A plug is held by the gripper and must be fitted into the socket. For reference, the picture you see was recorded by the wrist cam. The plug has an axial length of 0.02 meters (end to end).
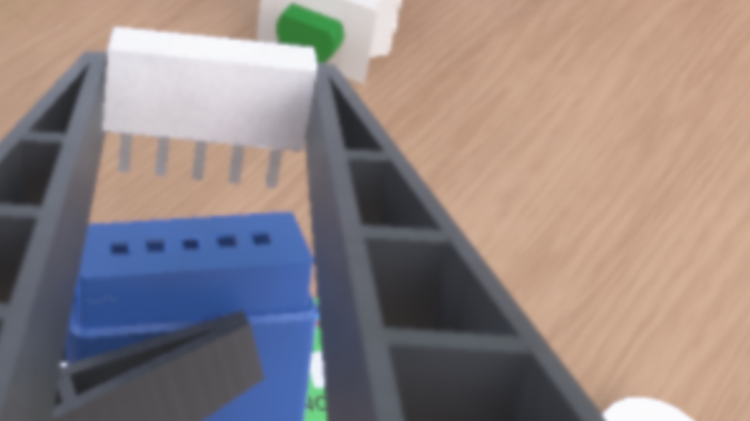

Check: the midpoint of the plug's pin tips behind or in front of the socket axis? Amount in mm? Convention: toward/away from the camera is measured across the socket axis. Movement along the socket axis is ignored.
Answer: 0 mm
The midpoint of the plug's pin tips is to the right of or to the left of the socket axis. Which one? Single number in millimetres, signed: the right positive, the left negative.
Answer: 0
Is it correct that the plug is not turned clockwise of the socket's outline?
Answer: No
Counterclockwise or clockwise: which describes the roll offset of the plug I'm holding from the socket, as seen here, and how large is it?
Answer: Clockwise, 12°.
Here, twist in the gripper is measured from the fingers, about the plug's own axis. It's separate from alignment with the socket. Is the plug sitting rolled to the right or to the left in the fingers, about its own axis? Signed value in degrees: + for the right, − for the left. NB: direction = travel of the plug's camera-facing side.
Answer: 0
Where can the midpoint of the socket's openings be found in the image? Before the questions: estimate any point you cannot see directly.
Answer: (191, 242)
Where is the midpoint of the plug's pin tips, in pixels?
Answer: (197, 176)
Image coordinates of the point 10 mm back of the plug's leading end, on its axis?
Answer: (205, 113)
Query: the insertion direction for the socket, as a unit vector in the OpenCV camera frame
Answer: [-0.03, 0.88, 0.48]
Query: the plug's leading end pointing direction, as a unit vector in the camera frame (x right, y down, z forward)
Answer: [-0.08, 0.88, 0.47]
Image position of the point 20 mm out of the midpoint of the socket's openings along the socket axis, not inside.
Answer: (198, 121)
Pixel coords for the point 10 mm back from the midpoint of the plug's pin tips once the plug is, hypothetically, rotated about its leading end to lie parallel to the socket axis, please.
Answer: (200, 113)
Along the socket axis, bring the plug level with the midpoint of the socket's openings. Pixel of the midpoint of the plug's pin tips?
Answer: (194, 241)
